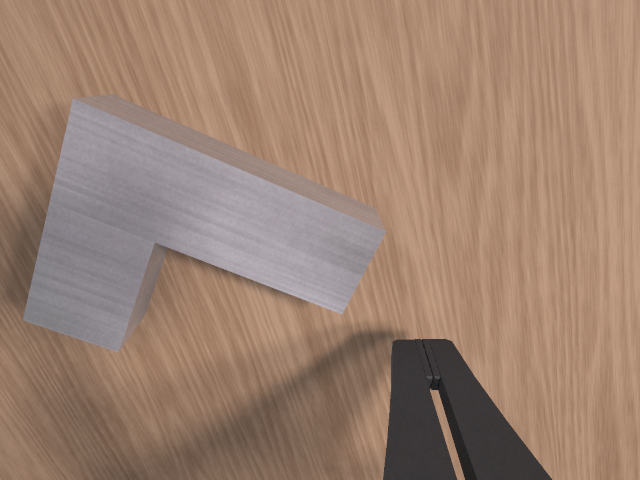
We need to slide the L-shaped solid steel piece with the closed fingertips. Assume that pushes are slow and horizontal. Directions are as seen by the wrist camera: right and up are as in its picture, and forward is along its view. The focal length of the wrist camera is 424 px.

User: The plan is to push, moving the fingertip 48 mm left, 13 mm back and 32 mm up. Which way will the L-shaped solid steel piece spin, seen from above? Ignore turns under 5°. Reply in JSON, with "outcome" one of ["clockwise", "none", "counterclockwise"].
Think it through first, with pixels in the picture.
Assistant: The push goes from [420, 344] to [254, 236].
In the picture, it goes mostly left.
The center of mass is at [188, 225]. Projected to the push's height, it's at [182, 231].
The push's line passes above the center of mass.
Pushing left, above the center of mass, turns it counterclockwise.
Answer: {"outcome": "counterclockwise"}

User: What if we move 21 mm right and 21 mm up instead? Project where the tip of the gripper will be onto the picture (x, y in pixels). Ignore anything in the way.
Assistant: [488, 276]

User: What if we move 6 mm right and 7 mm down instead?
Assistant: [440, 369]
